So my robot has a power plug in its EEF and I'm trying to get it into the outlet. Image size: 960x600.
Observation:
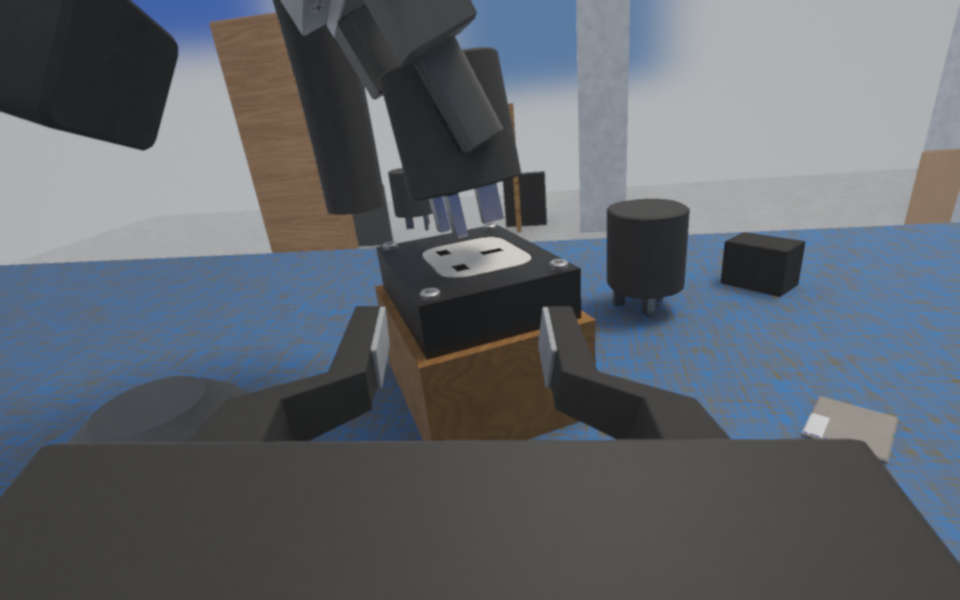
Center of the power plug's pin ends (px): (475, 227)
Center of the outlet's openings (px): (474, 255)
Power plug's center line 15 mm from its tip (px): (466, 187)
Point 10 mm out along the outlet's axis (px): (471, 230)
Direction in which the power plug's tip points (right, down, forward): [0.22, 0.93, 0.29]
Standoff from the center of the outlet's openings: 12 mm
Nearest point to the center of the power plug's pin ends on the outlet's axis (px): (471, 224)
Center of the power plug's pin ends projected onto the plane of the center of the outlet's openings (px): (478, 257)
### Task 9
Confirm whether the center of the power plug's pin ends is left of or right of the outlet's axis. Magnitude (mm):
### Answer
1 mm right
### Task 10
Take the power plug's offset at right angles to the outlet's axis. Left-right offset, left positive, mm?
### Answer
-1 mm
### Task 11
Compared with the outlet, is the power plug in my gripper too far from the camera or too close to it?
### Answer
It's too close to the camera.
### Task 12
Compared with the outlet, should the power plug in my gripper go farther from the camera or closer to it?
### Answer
It should go farther from the camera.
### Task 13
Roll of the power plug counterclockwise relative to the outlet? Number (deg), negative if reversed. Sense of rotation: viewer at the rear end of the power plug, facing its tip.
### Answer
0
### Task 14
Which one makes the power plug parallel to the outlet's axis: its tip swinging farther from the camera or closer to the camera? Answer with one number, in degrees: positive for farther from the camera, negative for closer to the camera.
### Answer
6
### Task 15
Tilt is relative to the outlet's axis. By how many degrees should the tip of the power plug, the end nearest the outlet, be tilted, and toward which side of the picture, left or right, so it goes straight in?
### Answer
7° to the left
